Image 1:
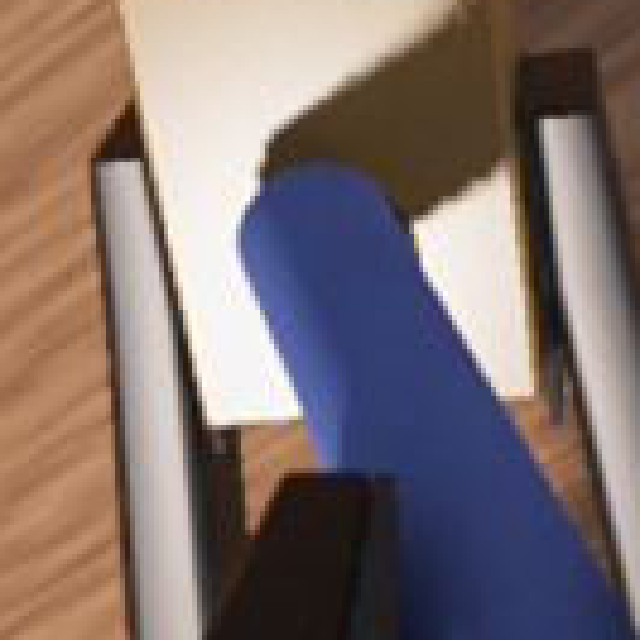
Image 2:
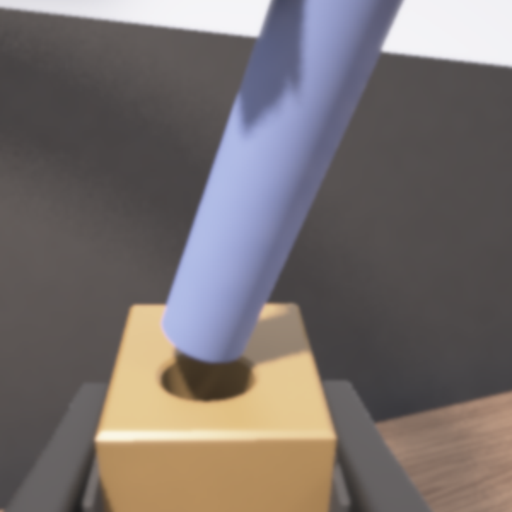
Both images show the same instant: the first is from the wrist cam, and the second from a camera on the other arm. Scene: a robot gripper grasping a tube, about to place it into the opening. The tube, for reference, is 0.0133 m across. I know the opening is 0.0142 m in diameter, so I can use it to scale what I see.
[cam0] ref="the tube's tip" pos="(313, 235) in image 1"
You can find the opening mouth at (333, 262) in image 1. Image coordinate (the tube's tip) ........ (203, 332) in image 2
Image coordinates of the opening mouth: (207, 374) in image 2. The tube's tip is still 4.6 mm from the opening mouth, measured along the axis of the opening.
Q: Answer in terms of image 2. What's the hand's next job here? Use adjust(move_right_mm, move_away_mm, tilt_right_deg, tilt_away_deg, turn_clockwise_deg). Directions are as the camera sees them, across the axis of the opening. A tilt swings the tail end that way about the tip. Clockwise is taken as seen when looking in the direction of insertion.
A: adjust(0.4, -4.6, -19, 10, 0)
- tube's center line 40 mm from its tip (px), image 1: (458, 527)
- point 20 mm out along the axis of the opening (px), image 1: (306, 368)
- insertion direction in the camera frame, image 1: [0.03, -0.47, 0.88]
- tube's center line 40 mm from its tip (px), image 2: (313, 58)
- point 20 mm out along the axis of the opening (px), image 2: (205, 243)
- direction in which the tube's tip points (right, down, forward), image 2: [-0.31, 0.73, 0.61]
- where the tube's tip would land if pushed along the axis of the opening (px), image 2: (204, 359)
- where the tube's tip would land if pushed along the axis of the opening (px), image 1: (319, 214)
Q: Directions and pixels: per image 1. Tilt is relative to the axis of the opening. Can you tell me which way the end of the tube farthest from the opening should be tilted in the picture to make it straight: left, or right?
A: Left
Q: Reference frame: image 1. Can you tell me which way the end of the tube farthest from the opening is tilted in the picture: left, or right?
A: Right
